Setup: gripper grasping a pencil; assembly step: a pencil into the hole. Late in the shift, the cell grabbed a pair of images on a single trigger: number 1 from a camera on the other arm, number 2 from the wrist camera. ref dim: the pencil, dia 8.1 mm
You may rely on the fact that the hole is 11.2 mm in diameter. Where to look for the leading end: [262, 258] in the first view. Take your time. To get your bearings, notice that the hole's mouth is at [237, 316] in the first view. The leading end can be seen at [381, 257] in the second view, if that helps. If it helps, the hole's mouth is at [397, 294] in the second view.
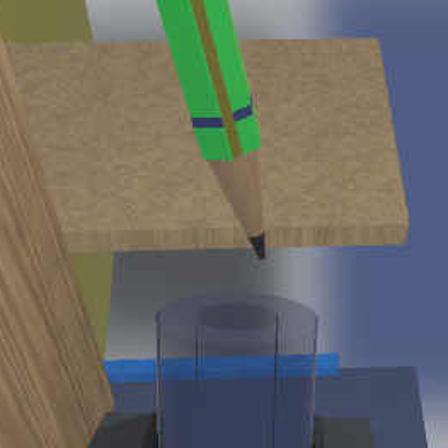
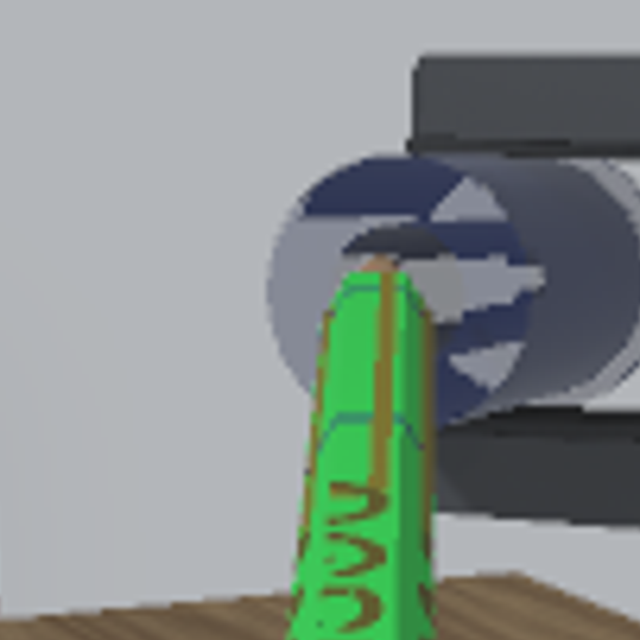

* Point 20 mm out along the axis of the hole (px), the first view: [239, 166]
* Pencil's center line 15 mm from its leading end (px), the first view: [233, 152]
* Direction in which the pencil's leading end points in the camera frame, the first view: [0.21, 0.78, 0.60]
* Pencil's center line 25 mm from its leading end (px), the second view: [376, 358]
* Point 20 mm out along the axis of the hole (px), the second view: [317, 305]
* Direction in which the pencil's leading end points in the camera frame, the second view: [-0.03, -0.43, 0.90]
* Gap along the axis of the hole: 8.5 mm
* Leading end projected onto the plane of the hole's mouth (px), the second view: [414, 254]
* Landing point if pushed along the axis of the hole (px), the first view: [260, 320]
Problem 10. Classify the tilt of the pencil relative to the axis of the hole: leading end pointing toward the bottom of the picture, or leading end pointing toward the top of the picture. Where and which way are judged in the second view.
Up
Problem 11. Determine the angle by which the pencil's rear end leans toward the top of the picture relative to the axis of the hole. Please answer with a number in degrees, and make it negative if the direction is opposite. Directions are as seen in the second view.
-16
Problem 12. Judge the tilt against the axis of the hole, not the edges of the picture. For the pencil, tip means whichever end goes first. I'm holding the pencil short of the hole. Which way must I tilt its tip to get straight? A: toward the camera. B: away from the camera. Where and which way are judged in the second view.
A
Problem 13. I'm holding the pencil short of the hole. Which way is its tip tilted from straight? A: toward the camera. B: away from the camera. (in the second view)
B
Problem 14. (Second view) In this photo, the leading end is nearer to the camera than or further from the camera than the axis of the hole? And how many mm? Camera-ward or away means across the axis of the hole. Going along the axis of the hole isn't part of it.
1.7 mm nearer
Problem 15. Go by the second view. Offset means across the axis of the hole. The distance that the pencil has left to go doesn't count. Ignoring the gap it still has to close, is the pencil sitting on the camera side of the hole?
Yes
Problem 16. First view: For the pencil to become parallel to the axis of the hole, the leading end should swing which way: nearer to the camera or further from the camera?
Nearer
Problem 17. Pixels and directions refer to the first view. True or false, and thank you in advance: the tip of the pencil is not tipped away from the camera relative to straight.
False
